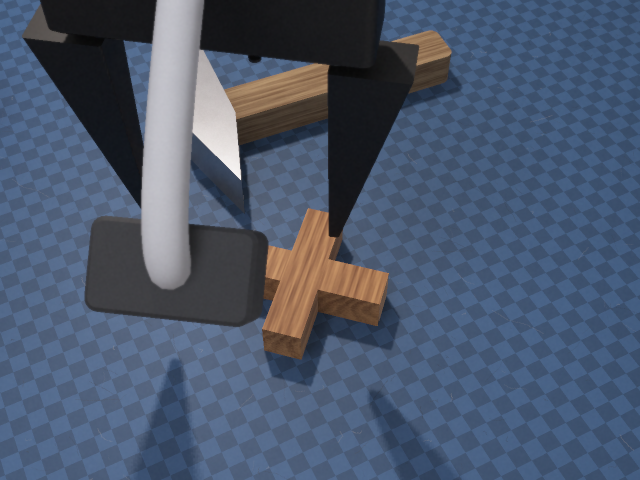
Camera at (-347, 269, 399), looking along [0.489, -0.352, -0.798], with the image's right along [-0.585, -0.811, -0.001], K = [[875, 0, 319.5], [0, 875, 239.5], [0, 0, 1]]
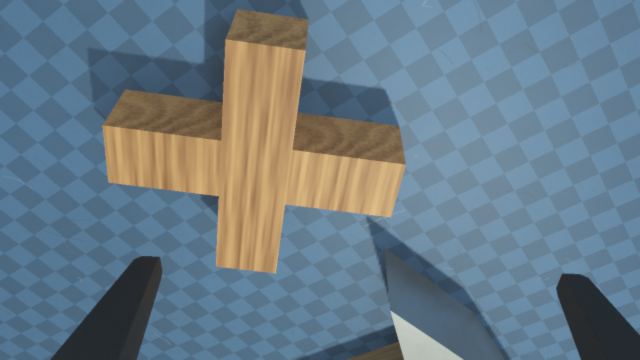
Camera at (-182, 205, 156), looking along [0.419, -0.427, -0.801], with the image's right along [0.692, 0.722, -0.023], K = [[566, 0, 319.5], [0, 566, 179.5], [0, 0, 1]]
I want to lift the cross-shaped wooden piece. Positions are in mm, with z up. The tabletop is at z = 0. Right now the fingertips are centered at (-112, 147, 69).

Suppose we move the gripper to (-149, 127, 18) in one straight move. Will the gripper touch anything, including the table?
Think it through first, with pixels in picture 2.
Path of the gripper's tip: (360, 272) to (213, 105)
Height above the table: 69 mm to 18 mm
Nothing is in the way.
Answer: No
